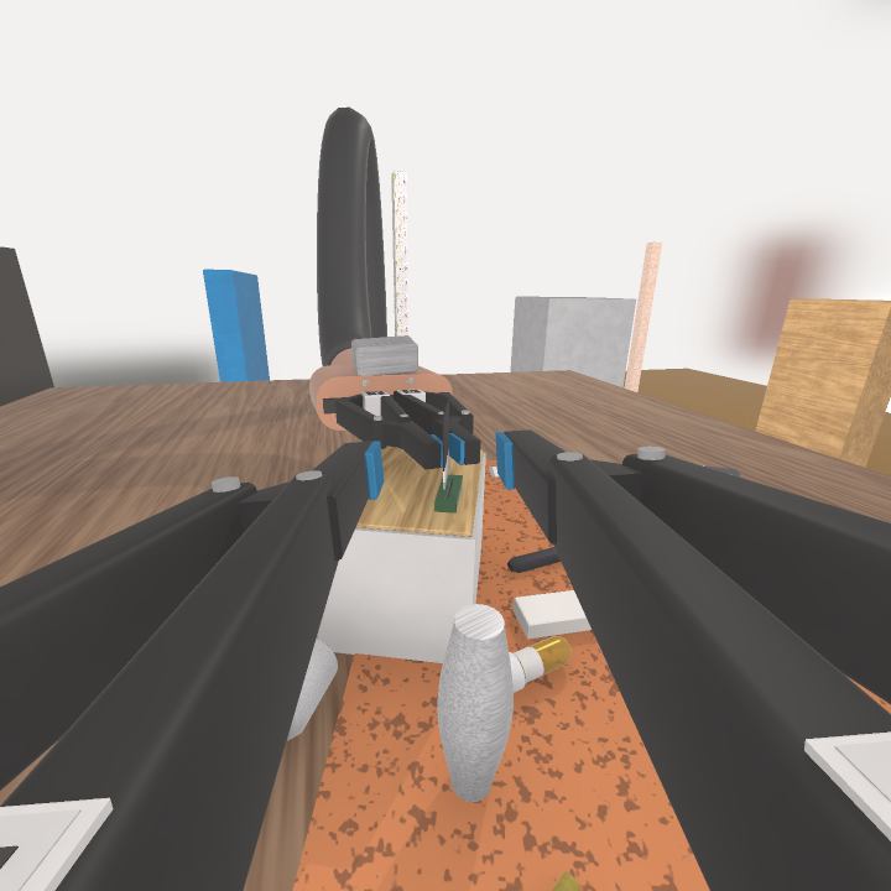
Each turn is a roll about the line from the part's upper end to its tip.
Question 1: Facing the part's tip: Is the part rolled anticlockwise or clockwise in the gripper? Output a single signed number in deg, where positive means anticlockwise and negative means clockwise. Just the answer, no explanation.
26
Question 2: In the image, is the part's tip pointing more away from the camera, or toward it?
Away
